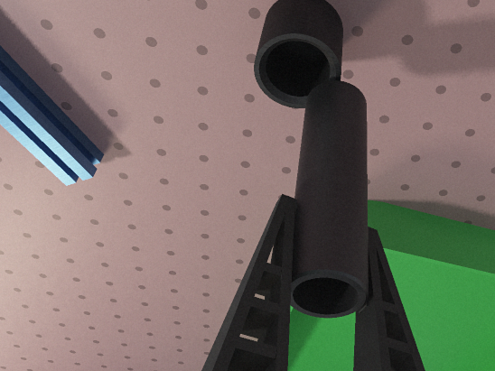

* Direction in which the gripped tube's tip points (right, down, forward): [0.02, -0.72, 0.69]

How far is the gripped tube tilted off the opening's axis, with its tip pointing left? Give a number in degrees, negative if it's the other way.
0
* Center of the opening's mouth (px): (297, 73)
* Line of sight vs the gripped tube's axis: 37 degrees
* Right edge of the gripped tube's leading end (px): (366, 109)

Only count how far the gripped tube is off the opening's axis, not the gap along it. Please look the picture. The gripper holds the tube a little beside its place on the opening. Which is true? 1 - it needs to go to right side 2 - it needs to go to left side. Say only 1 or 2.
2
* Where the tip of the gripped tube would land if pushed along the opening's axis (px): (336, 102)
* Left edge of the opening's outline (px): (265, 69)
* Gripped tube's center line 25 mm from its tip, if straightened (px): (333, 153)
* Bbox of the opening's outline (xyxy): [265, 44, 329, 99]
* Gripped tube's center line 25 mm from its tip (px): (333, 153)
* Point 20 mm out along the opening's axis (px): (292, 109)

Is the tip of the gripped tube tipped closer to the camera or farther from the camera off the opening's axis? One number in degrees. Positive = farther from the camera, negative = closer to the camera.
0

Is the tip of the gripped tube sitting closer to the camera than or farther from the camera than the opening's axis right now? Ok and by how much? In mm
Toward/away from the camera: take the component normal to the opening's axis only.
10.3 mm farther

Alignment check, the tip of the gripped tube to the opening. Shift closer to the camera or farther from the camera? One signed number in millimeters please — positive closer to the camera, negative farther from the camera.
10.3
